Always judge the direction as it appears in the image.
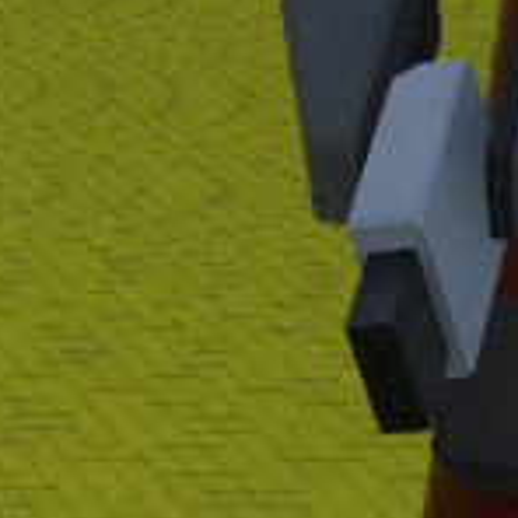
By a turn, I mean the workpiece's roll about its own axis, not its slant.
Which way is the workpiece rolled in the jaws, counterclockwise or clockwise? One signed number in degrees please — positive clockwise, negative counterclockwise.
-13
